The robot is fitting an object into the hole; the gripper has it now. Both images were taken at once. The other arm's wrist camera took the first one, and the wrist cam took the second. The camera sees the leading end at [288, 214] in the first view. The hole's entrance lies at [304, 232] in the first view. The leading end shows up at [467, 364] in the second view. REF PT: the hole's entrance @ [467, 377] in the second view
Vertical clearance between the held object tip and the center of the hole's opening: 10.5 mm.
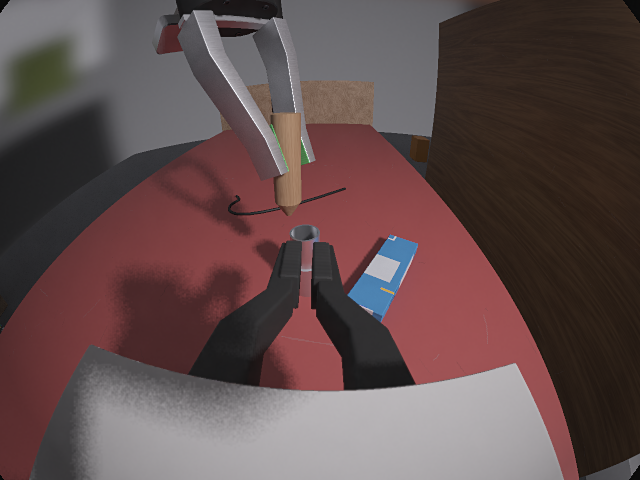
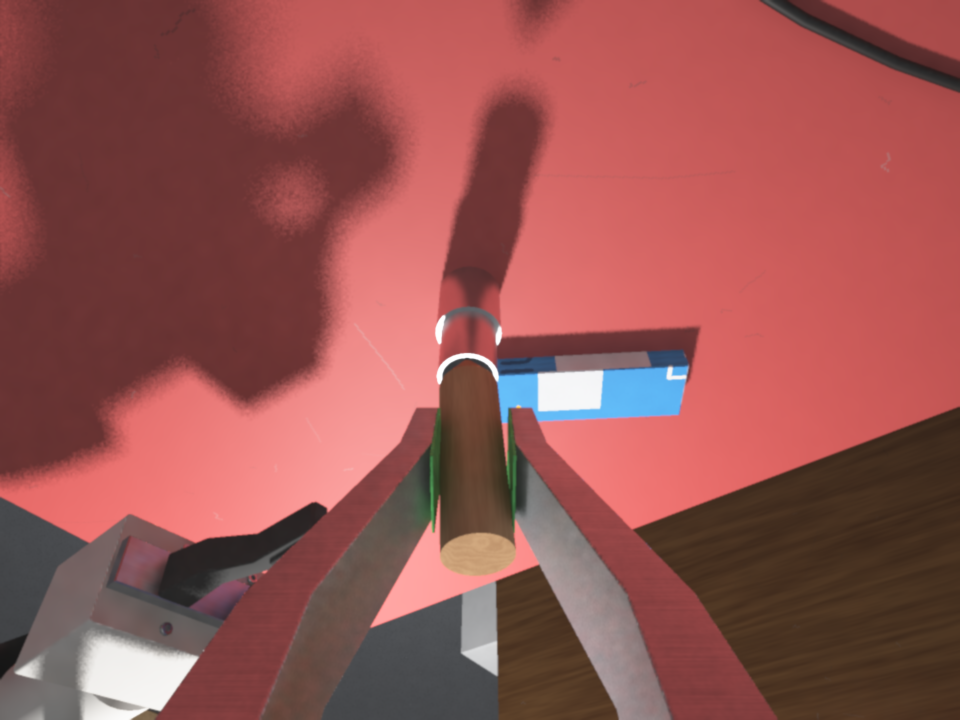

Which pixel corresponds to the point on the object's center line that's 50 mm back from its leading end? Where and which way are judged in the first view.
[286, 149]

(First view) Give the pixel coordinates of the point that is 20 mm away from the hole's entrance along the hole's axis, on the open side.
[303, 209]

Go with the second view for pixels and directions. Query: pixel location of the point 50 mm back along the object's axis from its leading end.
[473, 477]

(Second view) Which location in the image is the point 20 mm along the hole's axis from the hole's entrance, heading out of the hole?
[466, 414]

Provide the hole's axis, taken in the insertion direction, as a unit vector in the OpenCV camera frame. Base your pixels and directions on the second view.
[0.00, -0.64, 0.77]

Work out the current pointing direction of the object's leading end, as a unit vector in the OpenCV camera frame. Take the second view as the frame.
[-0.05, -0.64, 0.76]

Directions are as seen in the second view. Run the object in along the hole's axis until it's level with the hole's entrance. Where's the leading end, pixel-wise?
[467, 346]

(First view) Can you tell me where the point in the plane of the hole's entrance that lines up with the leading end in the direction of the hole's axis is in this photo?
[289, 226]

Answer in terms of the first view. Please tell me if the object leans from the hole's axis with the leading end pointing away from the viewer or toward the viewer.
Toward

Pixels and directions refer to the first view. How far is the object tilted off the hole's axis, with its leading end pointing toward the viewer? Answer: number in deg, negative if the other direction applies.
+2

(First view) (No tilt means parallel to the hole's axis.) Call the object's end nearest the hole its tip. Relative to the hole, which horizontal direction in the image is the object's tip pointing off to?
Left

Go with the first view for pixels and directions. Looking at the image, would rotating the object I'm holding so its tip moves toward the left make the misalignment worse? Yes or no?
Yes

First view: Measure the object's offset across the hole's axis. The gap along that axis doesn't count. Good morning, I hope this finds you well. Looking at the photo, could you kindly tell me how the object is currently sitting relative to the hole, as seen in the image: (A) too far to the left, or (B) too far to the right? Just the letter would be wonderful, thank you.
A

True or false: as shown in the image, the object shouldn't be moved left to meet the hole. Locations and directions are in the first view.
True

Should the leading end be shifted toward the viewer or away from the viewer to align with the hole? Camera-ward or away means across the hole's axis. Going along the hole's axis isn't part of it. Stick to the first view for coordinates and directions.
Toward
